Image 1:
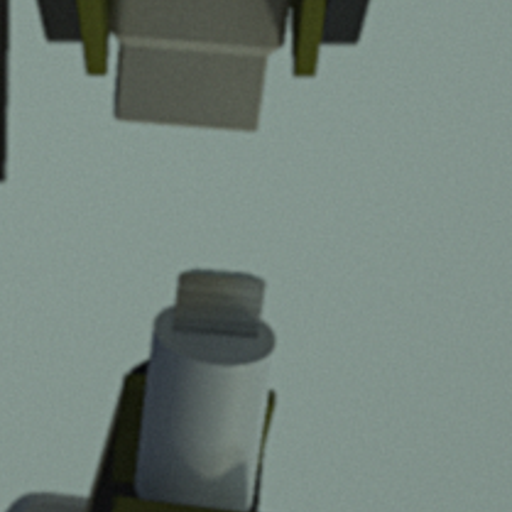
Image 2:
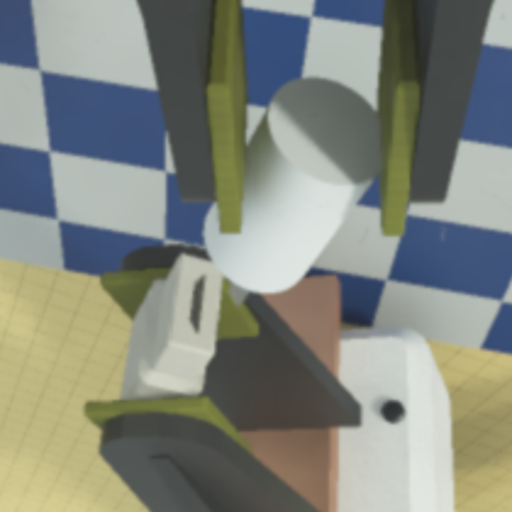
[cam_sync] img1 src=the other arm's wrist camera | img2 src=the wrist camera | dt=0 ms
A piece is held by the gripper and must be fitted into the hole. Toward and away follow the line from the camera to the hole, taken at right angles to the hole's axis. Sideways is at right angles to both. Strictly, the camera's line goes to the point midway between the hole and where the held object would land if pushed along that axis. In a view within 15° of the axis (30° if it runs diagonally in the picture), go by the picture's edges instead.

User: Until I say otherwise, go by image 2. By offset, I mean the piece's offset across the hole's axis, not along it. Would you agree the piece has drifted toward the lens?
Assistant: Yes

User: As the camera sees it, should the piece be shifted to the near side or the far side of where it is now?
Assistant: the far side
